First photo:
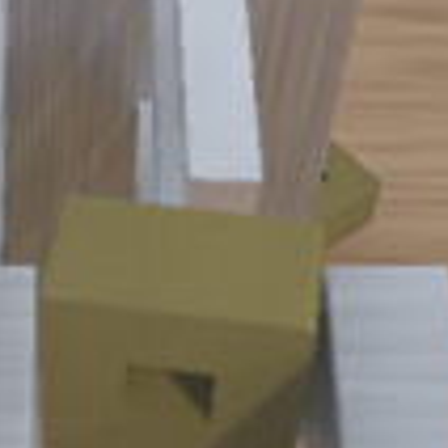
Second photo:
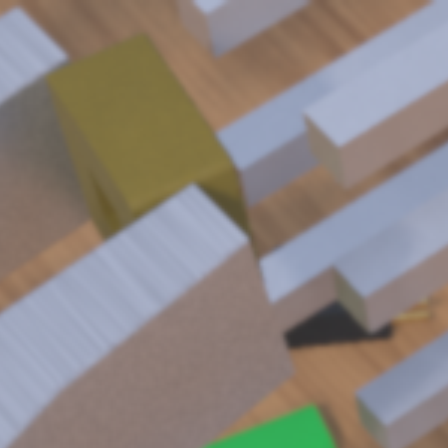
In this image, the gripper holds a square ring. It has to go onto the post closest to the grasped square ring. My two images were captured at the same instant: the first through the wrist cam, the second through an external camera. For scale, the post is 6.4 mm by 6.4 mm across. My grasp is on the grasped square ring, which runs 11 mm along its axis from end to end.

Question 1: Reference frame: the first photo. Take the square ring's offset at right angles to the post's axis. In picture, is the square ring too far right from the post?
No

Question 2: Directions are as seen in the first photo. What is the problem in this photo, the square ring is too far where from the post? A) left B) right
A

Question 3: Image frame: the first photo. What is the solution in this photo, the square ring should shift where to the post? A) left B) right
B

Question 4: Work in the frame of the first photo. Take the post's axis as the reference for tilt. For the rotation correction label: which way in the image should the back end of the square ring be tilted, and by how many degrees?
Right, 8.9°

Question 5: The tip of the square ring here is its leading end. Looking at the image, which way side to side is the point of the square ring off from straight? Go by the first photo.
Right

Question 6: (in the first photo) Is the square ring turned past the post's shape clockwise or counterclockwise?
counterclockwise

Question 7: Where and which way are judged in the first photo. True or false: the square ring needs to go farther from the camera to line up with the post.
True
